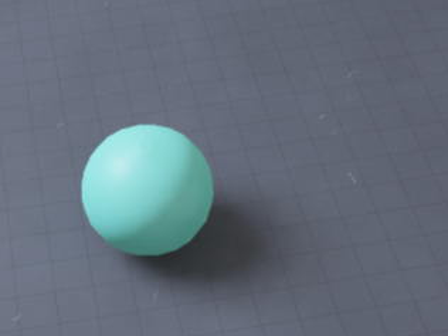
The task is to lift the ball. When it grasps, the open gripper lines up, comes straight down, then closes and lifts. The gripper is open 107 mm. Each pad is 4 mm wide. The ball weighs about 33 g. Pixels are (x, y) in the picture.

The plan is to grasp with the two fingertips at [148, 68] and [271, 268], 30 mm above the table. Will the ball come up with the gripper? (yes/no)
no
